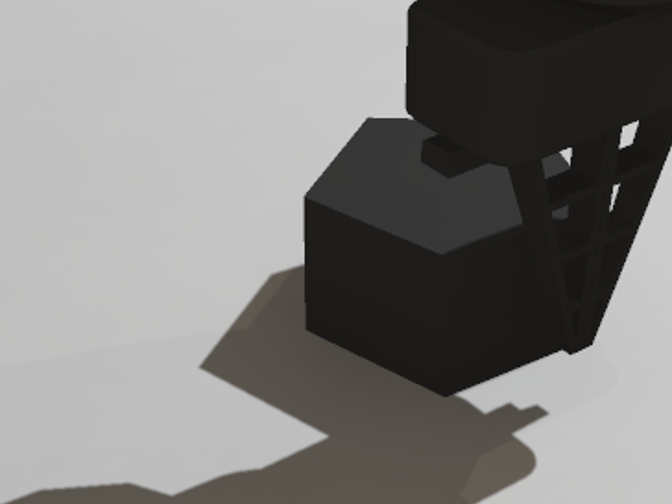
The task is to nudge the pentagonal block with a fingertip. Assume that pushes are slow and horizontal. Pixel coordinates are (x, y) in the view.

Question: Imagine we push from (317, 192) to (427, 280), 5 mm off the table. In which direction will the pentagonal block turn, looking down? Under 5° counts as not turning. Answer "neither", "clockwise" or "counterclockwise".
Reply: neither
